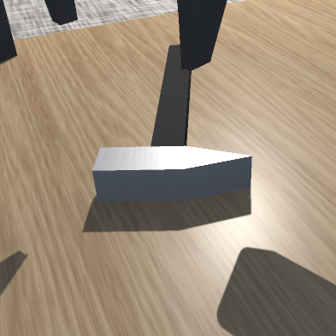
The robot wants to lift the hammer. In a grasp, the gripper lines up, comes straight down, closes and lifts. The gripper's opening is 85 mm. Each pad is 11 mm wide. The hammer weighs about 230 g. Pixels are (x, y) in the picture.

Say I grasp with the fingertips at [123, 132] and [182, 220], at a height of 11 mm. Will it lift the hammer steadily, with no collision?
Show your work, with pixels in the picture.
Way in: clear.
The fingers overlap it by 9 mm from their tips.
Width at the pads: 27 mm
Once gripped, the pads press on it about 20° from head-on.
Weight: about 230 g
Center of mass: [162, 162], 11 mm horizontally from the middle of where it's gripped
The pads can hold that.
Answer: Yes
